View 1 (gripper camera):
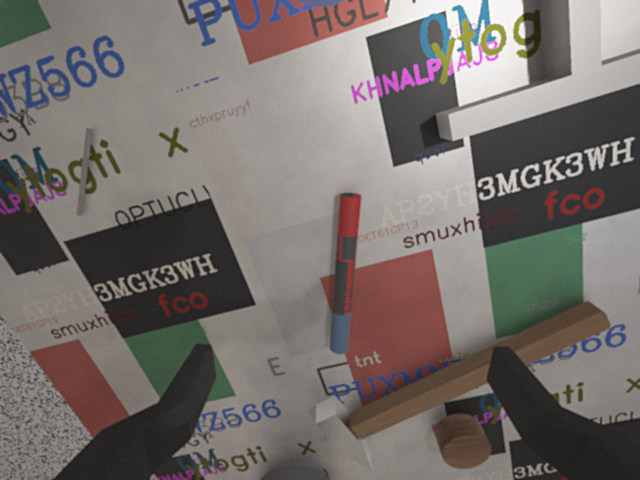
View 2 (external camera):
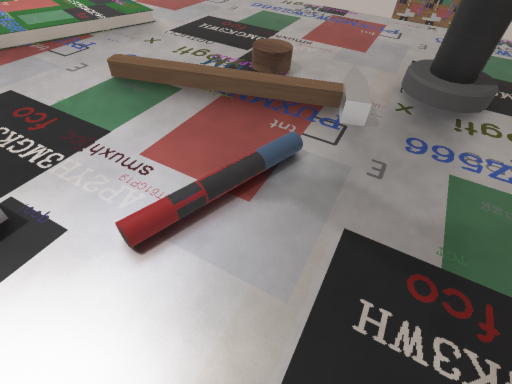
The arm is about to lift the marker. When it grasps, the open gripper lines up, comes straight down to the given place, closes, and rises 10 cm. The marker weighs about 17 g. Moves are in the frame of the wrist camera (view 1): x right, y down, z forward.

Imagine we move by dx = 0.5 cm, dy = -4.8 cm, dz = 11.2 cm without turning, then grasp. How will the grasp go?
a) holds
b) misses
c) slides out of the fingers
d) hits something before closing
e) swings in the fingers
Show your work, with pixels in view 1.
Open fingertips: (270, 237) and (417, 238)
Their height above the table: 3.0 cm
Way in: clear.
Between the pads: nothing. They close 1.4 cm short of it.
Answer: b

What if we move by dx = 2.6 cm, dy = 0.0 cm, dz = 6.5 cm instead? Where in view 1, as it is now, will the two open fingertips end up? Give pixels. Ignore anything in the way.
(294, 320) and (477, 322)

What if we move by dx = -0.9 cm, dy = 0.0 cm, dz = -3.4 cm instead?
(144, 405) and (519, 410)

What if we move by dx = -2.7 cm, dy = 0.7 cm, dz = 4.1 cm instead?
(186, 345) and (394, 347)

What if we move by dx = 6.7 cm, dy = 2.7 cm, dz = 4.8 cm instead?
(370, 380) and (572, 382)

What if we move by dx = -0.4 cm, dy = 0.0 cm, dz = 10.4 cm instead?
(256, 307) and (407, 308)

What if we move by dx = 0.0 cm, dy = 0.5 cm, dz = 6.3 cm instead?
(249, 329) and (433, 331)

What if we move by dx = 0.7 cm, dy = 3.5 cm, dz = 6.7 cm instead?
(262, 380) and (443, 382)
